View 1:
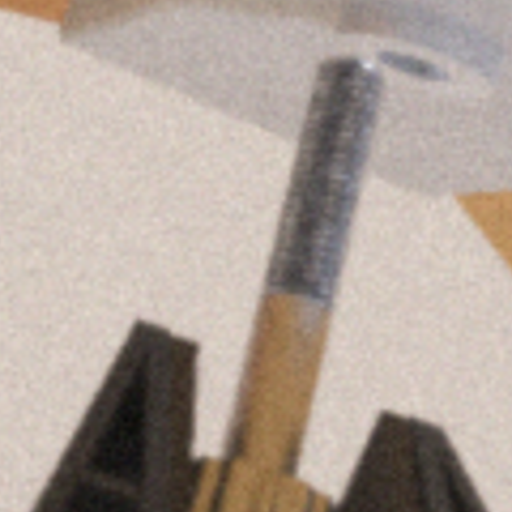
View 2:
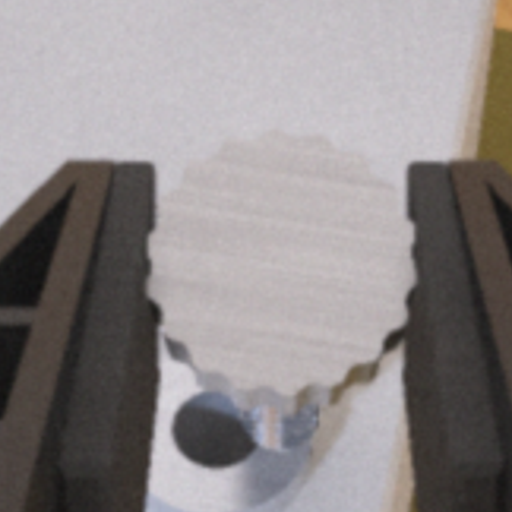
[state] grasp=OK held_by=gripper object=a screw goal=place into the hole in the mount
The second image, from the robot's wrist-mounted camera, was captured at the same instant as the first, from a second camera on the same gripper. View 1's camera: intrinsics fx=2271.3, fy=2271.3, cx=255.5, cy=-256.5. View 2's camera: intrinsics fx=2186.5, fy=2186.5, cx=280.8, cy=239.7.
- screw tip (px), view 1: (351, 73)
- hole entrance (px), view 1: (413, 66)
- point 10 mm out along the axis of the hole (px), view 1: (376, 183)
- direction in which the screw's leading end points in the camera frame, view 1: [0.23, -0.75, 0.63]
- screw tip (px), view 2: (281, 410)
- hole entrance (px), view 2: (216, 428)
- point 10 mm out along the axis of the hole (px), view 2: (214, 356)
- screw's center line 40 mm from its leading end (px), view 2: (281, 268)
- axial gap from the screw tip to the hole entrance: 2.3 mm
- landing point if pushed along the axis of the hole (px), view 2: (281, 426)
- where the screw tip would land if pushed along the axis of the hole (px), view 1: (360, 47)
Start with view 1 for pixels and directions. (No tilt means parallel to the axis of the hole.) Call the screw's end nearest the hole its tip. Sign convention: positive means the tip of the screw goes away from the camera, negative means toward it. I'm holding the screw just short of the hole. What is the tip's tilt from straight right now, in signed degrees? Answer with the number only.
18
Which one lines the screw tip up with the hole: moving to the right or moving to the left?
right
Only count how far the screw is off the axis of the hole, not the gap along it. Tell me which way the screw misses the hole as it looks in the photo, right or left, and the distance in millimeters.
Left, 4.5 millimeters
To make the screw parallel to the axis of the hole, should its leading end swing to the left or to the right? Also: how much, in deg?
right, 4 deg
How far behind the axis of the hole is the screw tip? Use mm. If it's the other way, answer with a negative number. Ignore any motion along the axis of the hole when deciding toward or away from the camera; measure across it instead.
-0.7
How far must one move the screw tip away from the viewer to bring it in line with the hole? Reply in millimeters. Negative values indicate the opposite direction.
+0.7
